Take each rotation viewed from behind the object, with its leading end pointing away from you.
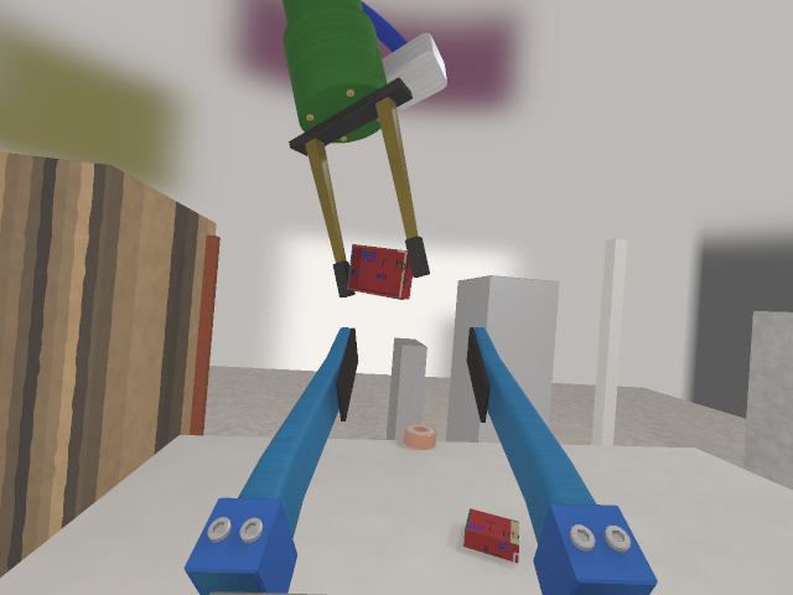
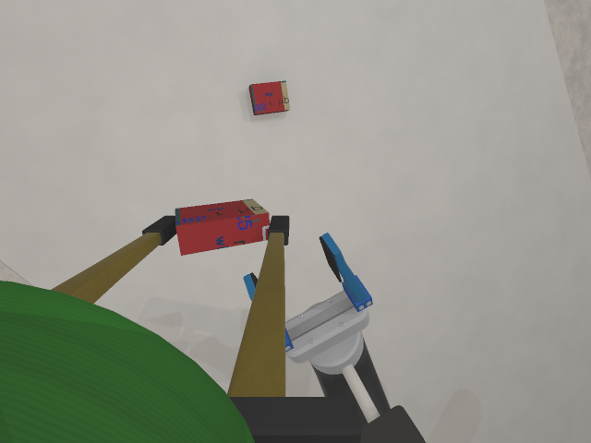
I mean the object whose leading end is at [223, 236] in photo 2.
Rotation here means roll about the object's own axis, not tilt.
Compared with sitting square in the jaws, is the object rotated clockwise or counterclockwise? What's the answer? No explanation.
counterclockwise
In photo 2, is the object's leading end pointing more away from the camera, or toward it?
away
